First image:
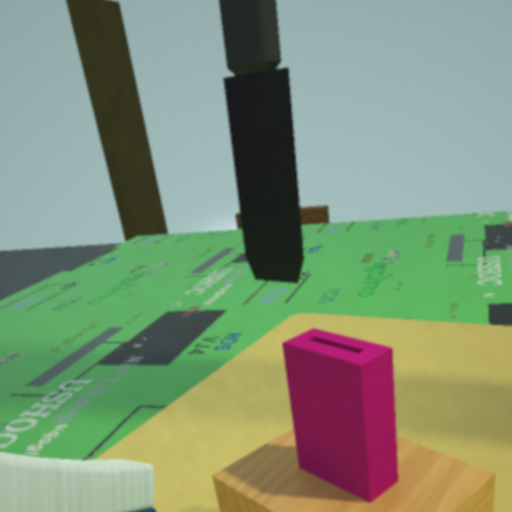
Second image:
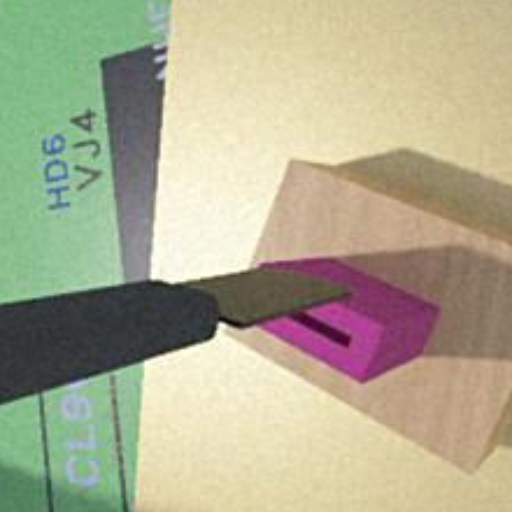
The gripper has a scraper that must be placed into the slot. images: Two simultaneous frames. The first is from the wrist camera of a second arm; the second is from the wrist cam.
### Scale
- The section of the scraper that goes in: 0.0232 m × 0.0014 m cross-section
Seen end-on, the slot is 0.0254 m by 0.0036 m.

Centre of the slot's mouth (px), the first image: (335, 344)
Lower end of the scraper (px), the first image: (276, 281)
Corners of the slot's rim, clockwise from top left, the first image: (307, 339), (313, 336), (364, 349), (358, 353)
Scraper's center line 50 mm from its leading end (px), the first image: (259, 117)
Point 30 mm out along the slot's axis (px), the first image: (327, 264)
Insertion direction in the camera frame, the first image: [0.12, 0.89, 0.45]
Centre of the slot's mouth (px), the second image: (307, 321)
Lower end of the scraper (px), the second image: (316, 278)
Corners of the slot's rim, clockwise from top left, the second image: (270, 294), (352, 337), (347, 349), (266, 306)
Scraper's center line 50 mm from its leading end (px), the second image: (216, 301)
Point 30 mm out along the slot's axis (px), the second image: (261, 332)
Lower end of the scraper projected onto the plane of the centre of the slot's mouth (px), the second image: (355, 273)
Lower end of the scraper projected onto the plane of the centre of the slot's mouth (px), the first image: (286, 357)
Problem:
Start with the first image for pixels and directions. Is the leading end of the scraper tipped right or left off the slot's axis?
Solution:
Left
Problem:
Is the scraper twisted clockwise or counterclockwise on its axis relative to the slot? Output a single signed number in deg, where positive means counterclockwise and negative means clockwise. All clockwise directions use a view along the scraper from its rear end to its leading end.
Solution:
12
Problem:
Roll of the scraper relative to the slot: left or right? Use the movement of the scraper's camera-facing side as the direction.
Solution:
Right
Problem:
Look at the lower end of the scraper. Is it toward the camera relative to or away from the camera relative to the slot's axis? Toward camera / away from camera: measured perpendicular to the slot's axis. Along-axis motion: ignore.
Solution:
Toward
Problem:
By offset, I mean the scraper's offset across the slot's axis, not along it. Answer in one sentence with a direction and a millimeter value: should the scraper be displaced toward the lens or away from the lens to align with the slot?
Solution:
It should be displaced 7 mm away from the lens.
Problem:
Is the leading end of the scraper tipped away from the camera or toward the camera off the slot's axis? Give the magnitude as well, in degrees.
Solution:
Toward, 1 degree
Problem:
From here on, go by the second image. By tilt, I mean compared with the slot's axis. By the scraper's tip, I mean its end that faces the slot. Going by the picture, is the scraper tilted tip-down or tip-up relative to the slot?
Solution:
tip-up
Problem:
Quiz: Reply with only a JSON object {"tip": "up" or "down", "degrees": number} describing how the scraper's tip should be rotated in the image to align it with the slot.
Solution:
{"tip": "down", "degrees": 2}
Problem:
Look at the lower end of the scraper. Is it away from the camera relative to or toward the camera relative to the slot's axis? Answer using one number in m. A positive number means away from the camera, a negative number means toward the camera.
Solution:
-0.016
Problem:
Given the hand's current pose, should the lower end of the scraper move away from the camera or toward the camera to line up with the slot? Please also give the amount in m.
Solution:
Away, 0.016 m
